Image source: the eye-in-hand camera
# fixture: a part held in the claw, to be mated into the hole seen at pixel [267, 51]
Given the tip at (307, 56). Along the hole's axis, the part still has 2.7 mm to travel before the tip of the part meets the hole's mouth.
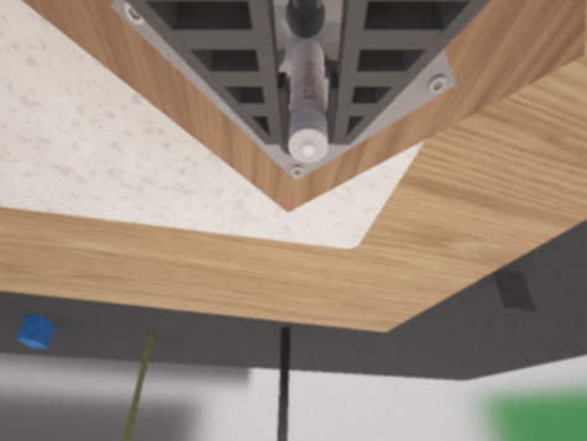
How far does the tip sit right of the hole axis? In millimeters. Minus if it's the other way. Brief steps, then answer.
Tip at (307, 56), hole at (267, 51)
Gap along the axis ≈ 2.7 mm
Pushed straight in, it lands at (307, 52)
Its miss has a component of 40.6 px right
Scale that way ≈ 2.99 px/mm
Offset = 40.6 / 2.99 = 13.6 mm
Answer: 13.6
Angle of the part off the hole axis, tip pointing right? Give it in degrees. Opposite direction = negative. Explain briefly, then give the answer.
Tip at (307, 56)
30 mm back along its center line: (308, 114)
If it were straight, that would be at (308, 114)
The difference has a component of 0.0 px left
At about 3.45 px/mm, that's 0.0 / 3.45 = 0.0 mm
Its back end leans asin(0.0 / 30) = 0° that way
Answer: 0
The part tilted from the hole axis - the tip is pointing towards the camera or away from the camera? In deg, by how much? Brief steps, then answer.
If it were straight, the part would be seen about 26° from end-on
It's seen about 26° from end-on
Its back end leans 26 - 26 = 0°
Answer: 0°
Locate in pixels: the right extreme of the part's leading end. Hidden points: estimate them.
(322, 58)
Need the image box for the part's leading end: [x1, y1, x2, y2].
[292, 39, 322, 72]
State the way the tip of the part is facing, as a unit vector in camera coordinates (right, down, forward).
[0.00, -0.89, 0.45]
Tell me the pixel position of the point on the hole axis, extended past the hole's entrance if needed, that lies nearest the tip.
(266, 56)
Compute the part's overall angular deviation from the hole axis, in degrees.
0°
